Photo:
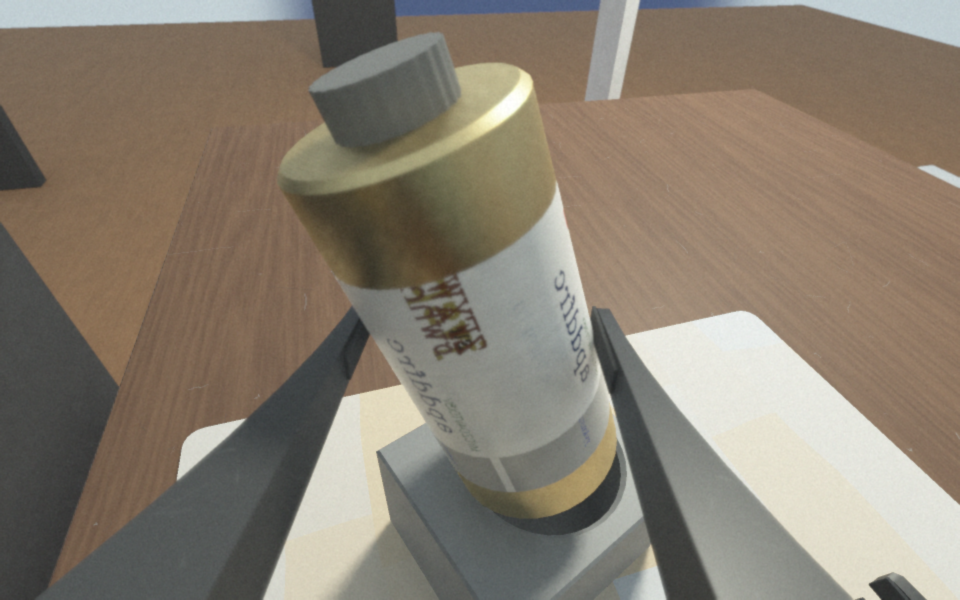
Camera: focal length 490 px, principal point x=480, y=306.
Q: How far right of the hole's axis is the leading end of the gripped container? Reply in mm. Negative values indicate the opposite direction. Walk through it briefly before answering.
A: Leading end at x=535, y=443, hole at x=544, y=456
Gap along the axis ≈ 15.5 mm
Pushed straight in, it lands at x=531, y=464
Its miss has a component of 11.2 px left
Scale that way ≈ 2.46 px/mm
Offset = 11.2 / 2.46 = 4.6 mm
Final answer: -4.6
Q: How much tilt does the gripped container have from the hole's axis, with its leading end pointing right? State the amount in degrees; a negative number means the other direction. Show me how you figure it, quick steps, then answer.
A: Leading end at x=535, y=443
50 mm back along its center line: x=498, y=355
If it were straight, that would be at x=550, y=355
The difference has a component of 50.7 px left
At about 3.08 px/mm, that's 50.7 / 3.08 = 16.5 mm
Its rear end leans asin(16.5 / 50) = 19° that way, so its leading end points right
Final answer: 19
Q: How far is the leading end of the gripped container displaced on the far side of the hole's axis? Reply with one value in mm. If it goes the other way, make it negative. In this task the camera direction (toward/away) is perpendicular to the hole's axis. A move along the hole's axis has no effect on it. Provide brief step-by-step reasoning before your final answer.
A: Leading end at x=535, y=443, hole at x=544, y=456
Gap along the axis ≈ 15.5 mm
Pushed straight in, it lands at x=531, y=464
Its miss has a component of 10.9 px toward the camera
Scale that way ≈ 2.13 px/mm
Offset = 10.9 / 2.13 = 5.1 mm
Final answer: -5.1
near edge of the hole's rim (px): x=531, y=529
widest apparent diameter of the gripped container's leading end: 150 px
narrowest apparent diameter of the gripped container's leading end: 126 px
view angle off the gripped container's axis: 37°
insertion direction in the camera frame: [-0.02, 0.75, 0.66]
